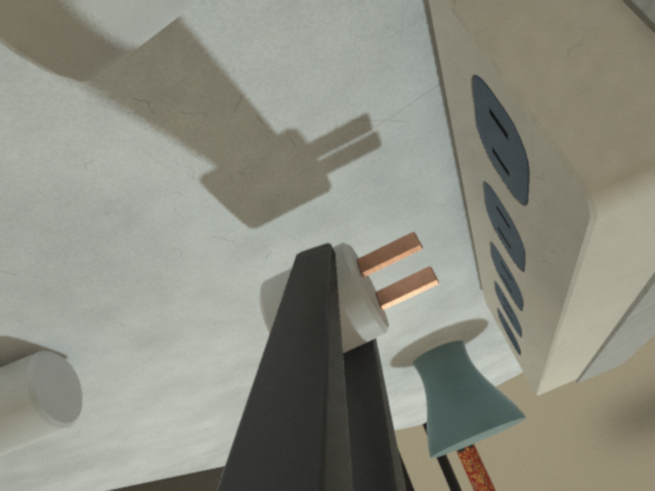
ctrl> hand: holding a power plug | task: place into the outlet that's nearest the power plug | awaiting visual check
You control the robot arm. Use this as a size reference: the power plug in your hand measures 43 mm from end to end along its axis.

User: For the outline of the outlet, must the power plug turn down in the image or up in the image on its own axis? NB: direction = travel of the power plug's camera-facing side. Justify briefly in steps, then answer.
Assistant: Across its leading end, its midline runs from (417, 237) to (436, 276)
Matched to the outlet, that would run from (422, 247) to (431, 266)
So it's rolled about 28° up in the image
Final answer: Down
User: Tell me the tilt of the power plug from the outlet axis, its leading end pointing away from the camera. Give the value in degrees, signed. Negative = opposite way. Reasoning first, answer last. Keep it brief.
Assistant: If it were straight, the power plug would be seen about 89° from end-on
It's seen about 89° from end-on
Its tail end leans 89 - 89 = 0°
Final answer: 0
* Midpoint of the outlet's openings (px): (503, 227)
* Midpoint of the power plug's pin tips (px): (427, 257)
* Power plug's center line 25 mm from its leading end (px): (341, 298)
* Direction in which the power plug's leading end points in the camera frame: [0.89, -0.44, -0.13]
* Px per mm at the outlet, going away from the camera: 0.7
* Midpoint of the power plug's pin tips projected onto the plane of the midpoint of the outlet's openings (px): (501, 222)
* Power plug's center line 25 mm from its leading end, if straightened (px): (341, 298)
